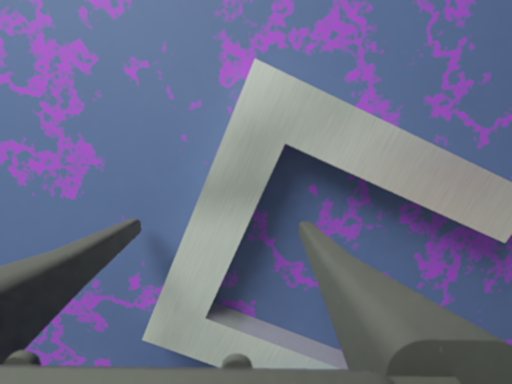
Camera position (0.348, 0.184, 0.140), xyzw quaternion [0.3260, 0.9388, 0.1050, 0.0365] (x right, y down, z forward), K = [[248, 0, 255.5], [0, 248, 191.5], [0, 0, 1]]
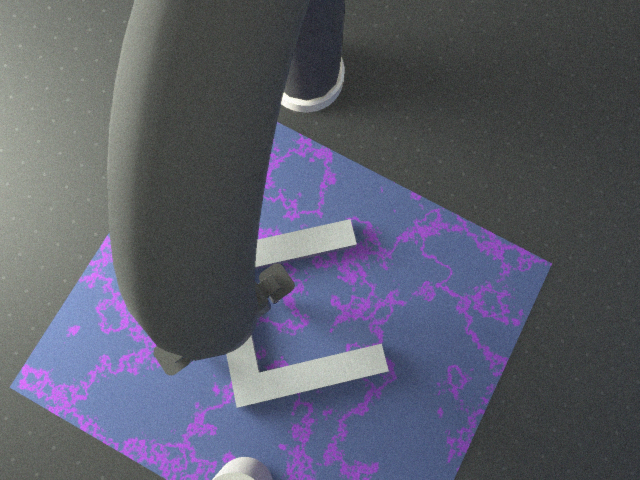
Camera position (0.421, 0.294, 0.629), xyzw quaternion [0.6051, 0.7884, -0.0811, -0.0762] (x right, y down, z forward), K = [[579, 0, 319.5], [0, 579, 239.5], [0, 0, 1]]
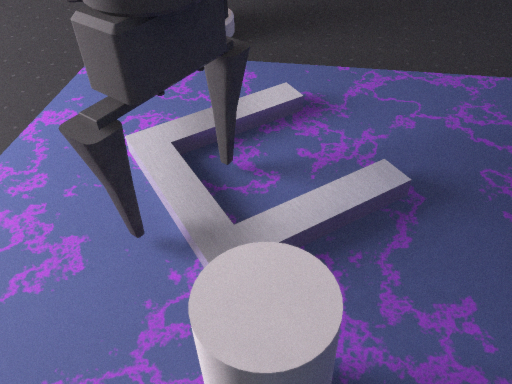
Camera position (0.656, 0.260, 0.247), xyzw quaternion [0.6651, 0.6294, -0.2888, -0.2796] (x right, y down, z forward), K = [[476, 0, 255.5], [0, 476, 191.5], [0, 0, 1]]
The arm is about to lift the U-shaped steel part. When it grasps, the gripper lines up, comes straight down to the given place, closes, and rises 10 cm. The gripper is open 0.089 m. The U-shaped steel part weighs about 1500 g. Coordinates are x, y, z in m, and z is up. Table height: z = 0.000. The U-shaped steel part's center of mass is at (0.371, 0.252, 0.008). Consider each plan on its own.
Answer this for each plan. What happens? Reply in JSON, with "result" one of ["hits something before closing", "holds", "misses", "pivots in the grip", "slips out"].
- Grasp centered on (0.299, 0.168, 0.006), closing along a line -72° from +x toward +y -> {"result": "misses"}
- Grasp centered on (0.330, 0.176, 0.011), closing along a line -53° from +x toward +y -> {"result": "hits something before closing"}
